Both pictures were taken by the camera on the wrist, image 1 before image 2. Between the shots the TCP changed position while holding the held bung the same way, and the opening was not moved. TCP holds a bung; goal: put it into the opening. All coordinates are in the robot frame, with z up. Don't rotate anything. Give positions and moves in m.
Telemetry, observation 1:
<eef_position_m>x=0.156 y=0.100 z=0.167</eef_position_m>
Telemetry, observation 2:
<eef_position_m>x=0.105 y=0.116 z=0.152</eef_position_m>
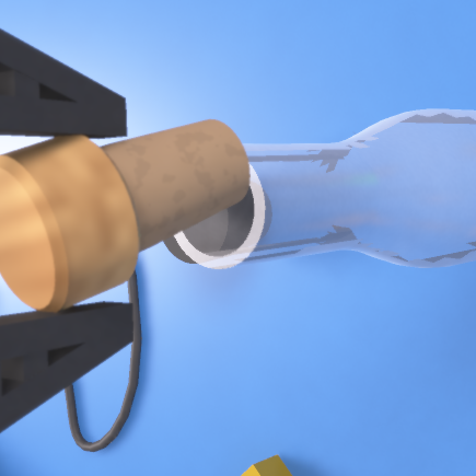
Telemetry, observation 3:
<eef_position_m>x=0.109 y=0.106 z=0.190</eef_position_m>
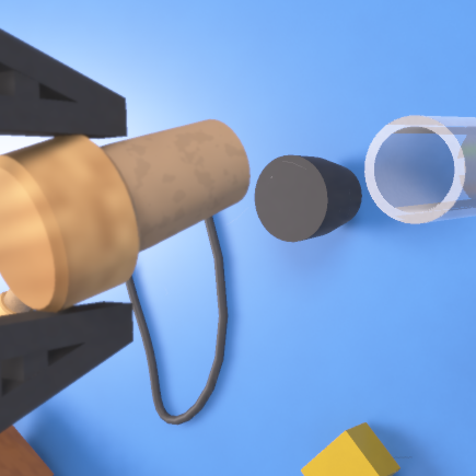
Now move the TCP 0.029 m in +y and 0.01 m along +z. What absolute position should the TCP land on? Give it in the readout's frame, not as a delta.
x=0.109 y=0.135 z=0.200

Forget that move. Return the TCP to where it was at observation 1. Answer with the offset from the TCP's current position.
x=0.047 y=-0.006 z=-0.023
